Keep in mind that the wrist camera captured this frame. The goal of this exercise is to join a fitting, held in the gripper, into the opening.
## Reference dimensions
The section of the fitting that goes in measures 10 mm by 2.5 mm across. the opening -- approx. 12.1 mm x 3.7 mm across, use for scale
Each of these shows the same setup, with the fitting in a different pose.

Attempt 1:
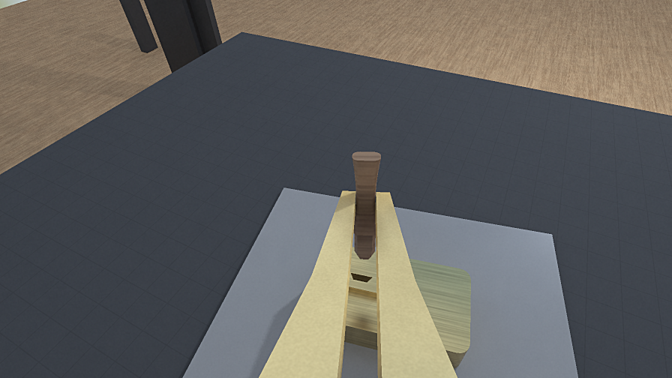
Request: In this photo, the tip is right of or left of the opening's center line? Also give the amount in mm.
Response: right, 1.6 mm
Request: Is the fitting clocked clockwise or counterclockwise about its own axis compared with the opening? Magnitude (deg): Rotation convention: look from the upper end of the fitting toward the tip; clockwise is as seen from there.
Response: counterclockwise, 11°
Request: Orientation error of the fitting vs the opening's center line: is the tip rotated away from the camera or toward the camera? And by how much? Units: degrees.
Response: toward, 13°
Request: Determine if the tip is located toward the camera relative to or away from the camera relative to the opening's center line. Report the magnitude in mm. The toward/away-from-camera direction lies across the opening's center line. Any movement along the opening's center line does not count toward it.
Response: toward, 4.8 mm

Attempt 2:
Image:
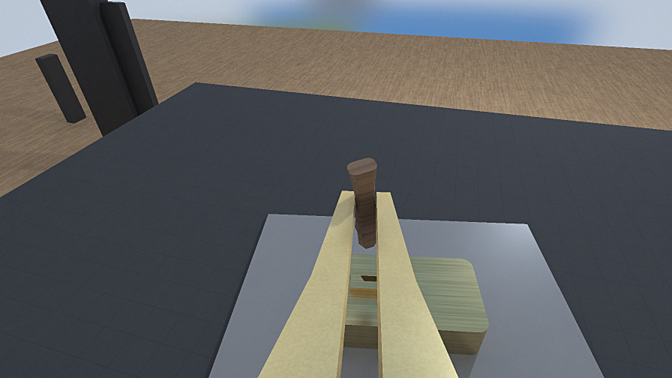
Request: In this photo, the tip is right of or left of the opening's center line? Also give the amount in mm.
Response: left, 1.8 mm
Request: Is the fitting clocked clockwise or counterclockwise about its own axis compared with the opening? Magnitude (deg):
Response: counterclockwise, 21°
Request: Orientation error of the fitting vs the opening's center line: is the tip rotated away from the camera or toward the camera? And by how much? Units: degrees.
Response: away, 10°
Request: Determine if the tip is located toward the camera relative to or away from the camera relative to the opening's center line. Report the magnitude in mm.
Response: toward, 0.7 mm

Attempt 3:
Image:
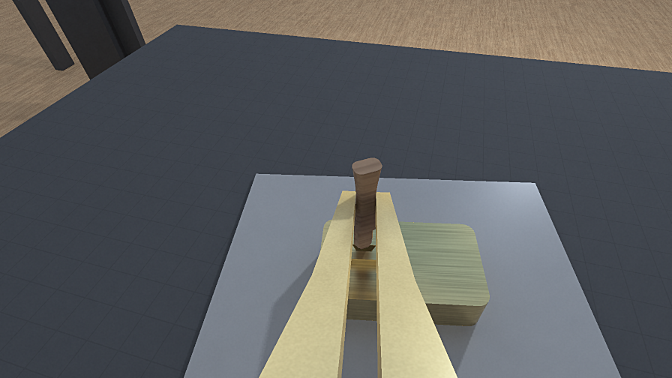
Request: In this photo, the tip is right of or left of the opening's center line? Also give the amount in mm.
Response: 0.0 mm
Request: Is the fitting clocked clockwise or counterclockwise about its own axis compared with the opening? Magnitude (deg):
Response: counterclockwise, 23°
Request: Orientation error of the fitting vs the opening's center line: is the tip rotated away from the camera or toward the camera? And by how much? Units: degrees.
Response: away, 1°
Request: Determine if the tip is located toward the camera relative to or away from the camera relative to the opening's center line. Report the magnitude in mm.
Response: away, 0.2 mm
